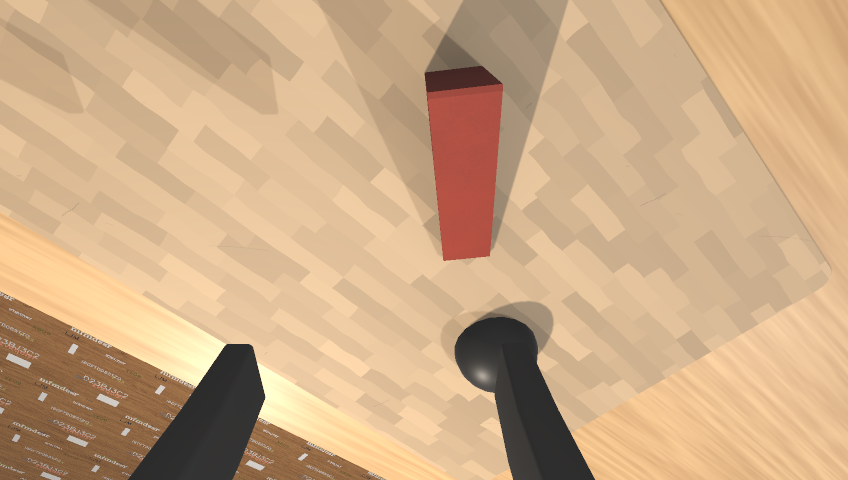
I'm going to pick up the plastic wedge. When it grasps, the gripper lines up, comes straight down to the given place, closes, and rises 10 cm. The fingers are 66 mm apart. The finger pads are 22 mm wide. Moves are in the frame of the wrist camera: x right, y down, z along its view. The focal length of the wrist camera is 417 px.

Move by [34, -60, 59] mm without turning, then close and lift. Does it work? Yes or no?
Yes

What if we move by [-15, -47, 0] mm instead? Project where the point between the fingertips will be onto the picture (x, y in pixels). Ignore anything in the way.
[325, 205]

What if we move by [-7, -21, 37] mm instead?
[372, 283]

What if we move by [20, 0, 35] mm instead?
[444, 342]

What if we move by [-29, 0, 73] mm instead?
[333, 321]

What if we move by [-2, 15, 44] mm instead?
[386, 375]

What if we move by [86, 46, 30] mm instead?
[633, 477]

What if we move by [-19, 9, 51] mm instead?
[346, 354]

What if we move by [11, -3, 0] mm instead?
[418, 360]
